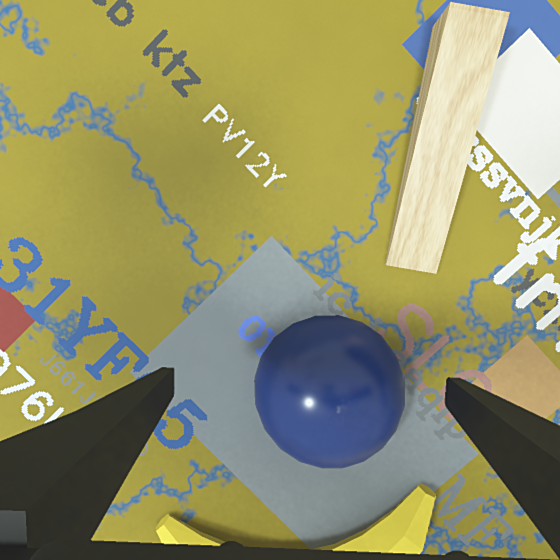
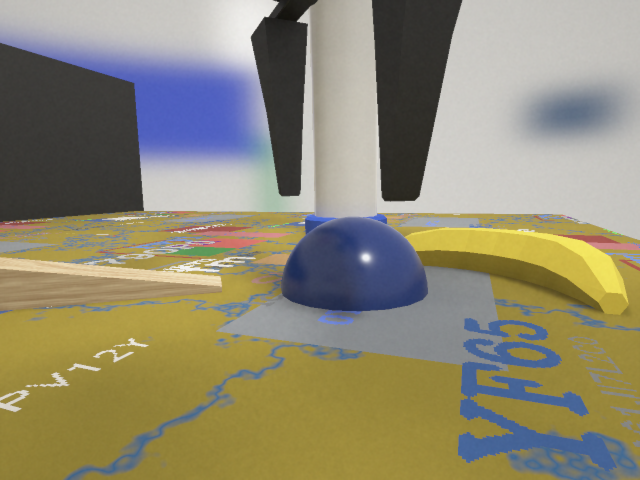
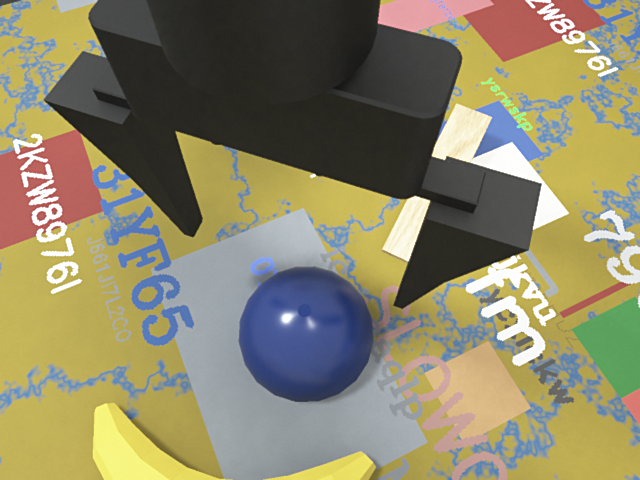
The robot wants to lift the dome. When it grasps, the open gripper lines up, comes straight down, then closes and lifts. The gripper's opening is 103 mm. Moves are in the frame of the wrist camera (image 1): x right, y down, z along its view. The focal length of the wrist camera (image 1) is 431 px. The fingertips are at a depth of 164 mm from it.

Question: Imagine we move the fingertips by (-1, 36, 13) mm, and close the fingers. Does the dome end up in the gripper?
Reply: No.
